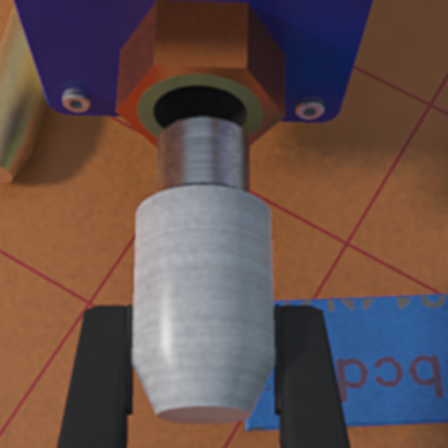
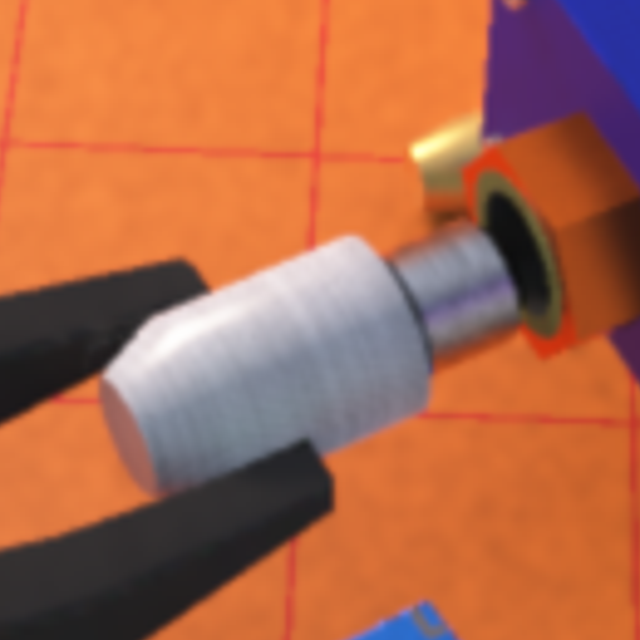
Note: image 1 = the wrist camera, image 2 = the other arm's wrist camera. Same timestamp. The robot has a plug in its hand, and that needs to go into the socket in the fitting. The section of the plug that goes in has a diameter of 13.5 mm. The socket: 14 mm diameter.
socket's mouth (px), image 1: [200, 114]
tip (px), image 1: [203, 131]
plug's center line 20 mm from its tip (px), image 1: [203, 257]
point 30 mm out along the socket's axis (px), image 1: [192, 306]
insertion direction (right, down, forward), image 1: [0.04, -0.96, 0.27]
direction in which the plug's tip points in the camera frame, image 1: [0.00, -0.97, 0.26]
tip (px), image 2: [502, 272]
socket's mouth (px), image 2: [518, 253]
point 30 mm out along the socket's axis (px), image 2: [253, 357]
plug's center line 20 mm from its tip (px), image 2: [330, 347]
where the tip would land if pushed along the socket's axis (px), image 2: [520, 265]
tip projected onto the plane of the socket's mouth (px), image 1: [204, 119]
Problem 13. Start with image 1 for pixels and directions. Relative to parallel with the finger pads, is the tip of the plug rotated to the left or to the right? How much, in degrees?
0 degrees
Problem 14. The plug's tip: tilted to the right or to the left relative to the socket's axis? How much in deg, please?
2 degrees left
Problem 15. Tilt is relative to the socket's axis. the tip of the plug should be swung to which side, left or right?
right
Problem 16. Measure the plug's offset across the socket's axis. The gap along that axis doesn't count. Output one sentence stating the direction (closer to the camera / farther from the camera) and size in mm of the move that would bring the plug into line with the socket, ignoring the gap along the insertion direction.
Move it 1.3 mm closer to the camera.
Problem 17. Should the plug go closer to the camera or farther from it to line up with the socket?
Closer
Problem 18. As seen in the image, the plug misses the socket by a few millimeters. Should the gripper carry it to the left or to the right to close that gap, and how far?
To the left, 0.6 mm
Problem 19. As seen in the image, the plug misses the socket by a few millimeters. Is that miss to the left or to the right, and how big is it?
To the right, 0.6 mm
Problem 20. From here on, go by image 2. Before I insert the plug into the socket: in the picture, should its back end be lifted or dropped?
Lifted
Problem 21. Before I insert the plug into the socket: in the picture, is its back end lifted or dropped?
Dropped
